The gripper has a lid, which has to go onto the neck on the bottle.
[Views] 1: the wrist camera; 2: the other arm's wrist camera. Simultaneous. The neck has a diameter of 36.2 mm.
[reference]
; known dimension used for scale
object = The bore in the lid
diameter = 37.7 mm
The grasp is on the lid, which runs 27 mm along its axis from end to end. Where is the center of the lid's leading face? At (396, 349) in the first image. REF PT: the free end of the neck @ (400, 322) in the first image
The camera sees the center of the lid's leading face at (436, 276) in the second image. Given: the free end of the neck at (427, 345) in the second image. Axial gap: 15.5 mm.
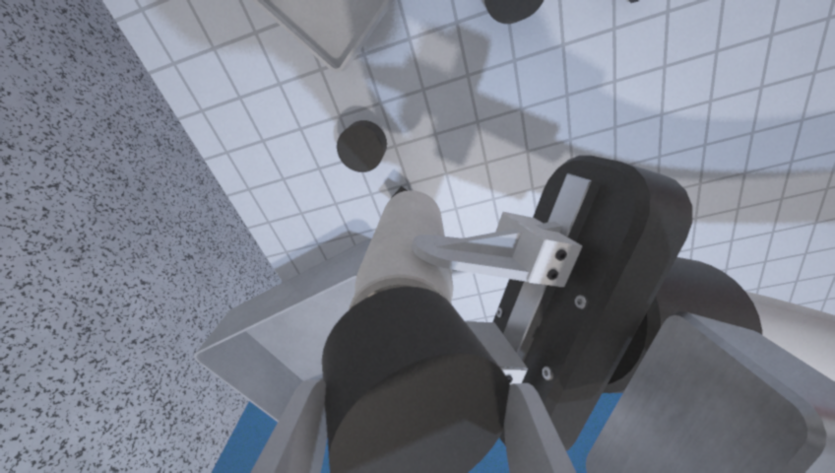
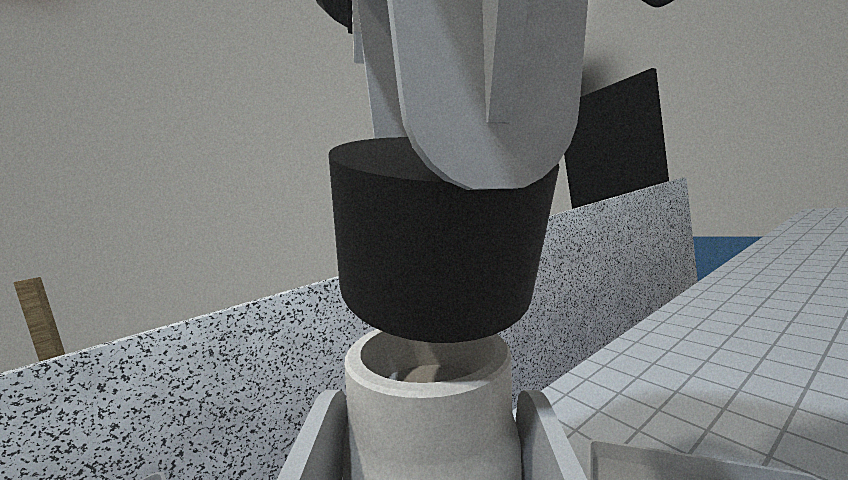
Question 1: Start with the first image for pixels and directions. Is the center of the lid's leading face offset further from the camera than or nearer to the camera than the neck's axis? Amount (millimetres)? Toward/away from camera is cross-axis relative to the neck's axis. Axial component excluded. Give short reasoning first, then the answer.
The first image: leading end at (396, 349), neck at (400, 322)
The second image: leading end at (436, 276), neck at (427, 345)
Let g be the gap along the axis, d the offset away from the first image's camera, and s the offset to the right in the first image
s ≈ -0.4 mm
In the first image it looks 7.4 mm out along the axis: 0.6 g + 0.8 d = 7.4
In the second image it looks 14.4 mm out along the axis: 0.91 g - 0.05 d - 0.41 s = 14.4
Solving: g = 15.5 mm, d = -2.4 mm
Final answer: nearer, 2.4 mm

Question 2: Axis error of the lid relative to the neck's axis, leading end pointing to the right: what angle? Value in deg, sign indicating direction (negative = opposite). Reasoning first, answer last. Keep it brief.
Leading end at (396, 349)
20 mm back along its center line: (418, 406)
If it were straight, that would be at (389, 410)
The difference has a component of 29.0 px to the right
At about 4.32 px/mm, that's 29.0 / 4.32 = 6.7 mm
Its rear end leans asin(6.7 / 20) = 20° that way, so its leading end points to the left
Final answer: -20
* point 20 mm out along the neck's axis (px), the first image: (395, 367)
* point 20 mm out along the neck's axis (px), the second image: (424, 257)
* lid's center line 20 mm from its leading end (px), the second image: (441, 189)
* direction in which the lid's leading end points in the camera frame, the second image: [-0.05, 0.91, 0.41]
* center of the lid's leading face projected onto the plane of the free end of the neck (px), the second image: (438, 344)
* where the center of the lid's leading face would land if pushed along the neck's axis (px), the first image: (400, 316)

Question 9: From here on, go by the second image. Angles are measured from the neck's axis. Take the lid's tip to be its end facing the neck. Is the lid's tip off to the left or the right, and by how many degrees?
The left, 4°

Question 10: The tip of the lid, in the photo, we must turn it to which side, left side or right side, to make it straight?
right
